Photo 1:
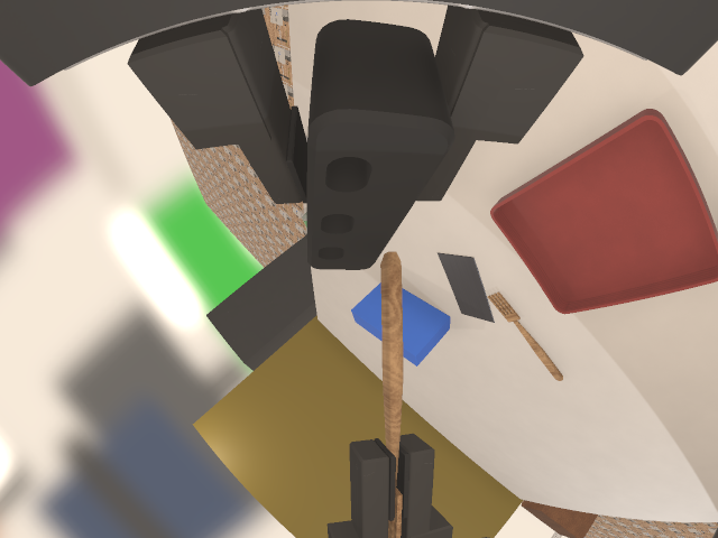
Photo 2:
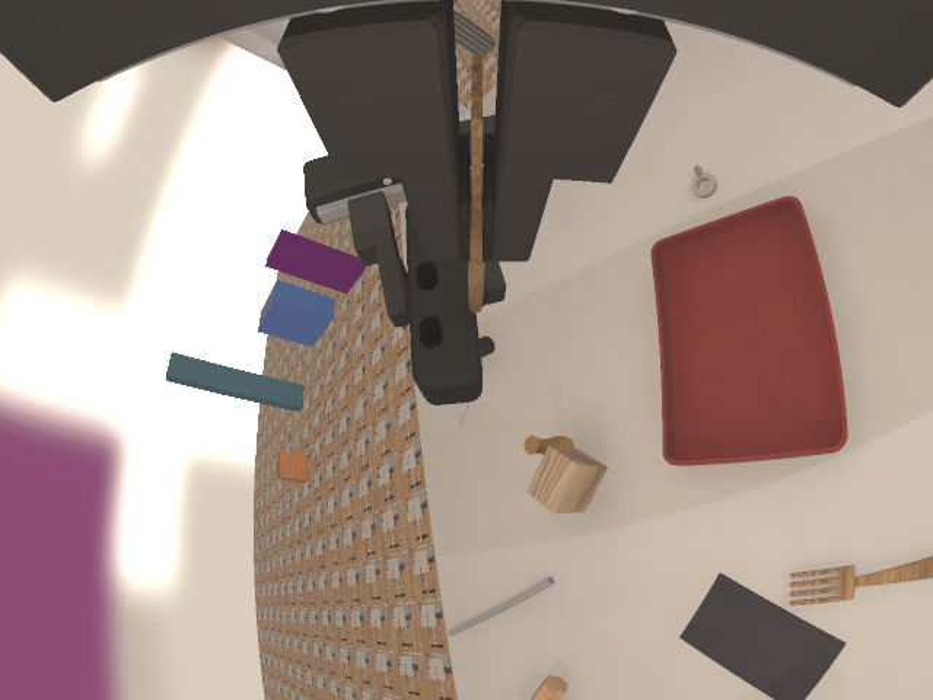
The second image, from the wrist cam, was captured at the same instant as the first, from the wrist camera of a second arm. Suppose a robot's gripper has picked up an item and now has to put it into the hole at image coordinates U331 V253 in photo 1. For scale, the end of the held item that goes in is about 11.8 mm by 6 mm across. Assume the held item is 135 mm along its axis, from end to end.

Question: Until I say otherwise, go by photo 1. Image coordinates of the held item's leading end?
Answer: [390, 252]
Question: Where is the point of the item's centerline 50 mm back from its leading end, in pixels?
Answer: [392, 380]
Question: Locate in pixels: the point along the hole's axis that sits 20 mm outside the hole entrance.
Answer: [331, 301]
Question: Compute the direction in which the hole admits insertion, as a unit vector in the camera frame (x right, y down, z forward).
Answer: [-0.03, -0.96, 0.27]
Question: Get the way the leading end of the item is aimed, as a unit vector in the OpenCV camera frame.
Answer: [-0.02, -0.99, 0.12]
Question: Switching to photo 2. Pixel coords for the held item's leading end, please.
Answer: [475, 303]
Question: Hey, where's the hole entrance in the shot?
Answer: [430, 332]
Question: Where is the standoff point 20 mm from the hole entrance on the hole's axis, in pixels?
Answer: [425, 314]
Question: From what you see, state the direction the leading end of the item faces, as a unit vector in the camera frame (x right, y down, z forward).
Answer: [0.02, 0.19, 0.98]
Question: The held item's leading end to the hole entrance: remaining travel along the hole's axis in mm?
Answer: 2.9 mm
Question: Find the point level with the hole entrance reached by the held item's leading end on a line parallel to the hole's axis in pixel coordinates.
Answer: [475, 306]
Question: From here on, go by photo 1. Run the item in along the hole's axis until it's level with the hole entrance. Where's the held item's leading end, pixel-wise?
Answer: [389, 246]
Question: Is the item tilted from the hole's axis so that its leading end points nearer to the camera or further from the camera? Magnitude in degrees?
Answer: nearer, 8.7 degrees
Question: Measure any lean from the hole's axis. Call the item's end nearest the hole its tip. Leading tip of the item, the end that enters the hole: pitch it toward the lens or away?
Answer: Away
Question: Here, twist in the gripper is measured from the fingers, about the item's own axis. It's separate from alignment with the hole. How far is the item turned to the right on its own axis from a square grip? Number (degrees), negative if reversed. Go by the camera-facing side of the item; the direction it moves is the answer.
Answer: 0.0
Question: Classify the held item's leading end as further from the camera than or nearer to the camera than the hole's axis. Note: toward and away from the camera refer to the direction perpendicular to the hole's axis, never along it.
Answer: nearer
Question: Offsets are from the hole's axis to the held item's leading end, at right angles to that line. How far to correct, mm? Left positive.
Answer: 23.8 mm
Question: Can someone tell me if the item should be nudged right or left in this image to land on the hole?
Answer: It should be nudged left.
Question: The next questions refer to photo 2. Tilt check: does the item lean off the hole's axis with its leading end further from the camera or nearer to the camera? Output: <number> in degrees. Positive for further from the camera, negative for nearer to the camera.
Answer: 8.7
